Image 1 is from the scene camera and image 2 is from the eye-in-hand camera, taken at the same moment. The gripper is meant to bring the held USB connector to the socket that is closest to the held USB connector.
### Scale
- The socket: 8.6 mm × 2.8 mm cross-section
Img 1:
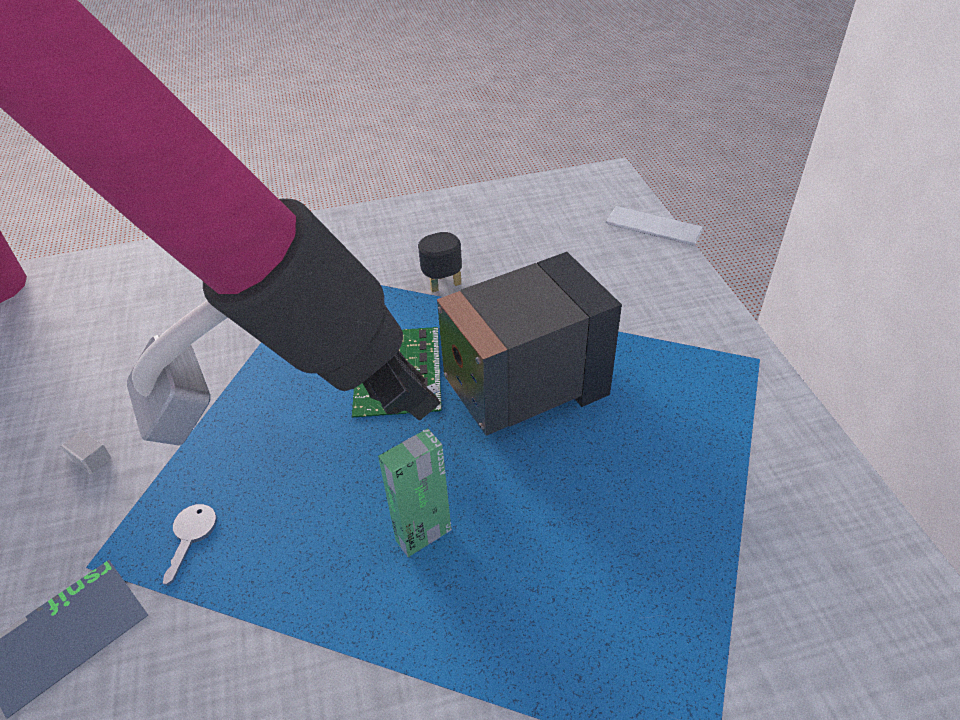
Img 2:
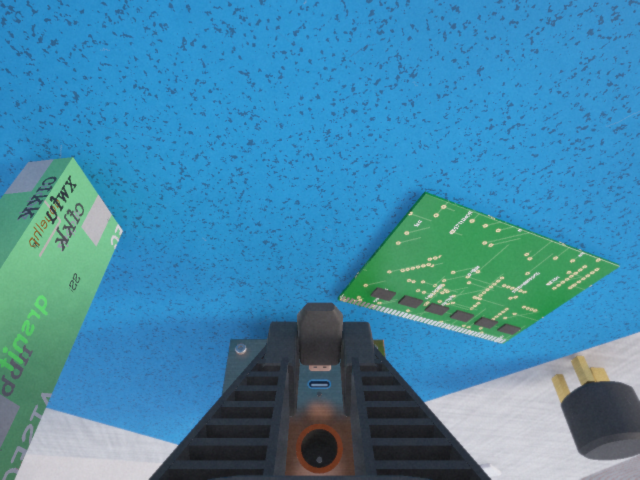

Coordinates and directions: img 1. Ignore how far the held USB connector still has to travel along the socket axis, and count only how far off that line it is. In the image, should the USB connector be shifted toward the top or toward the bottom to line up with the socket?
Toward the bottom
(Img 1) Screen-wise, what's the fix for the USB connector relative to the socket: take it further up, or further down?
Take it further down on the screen.
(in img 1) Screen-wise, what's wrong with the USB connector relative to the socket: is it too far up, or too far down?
It's too far up on the screen.
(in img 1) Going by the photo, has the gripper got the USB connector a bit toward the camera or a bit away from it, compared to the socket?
A bit toward the camera, 1.2 mm.
